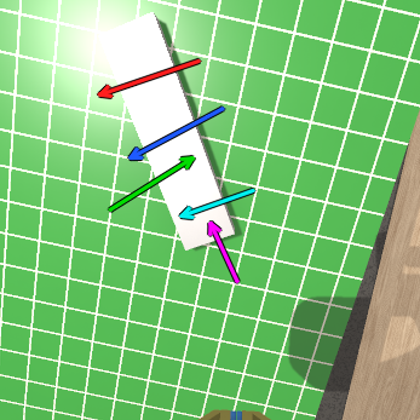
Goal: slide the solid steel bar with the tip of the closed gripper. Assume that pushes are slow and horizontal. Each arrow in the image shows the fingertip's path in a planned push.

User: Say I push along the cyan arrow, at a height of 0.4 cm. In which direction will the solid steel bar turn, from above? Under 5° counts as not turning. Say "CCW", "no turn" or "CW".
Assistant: CW
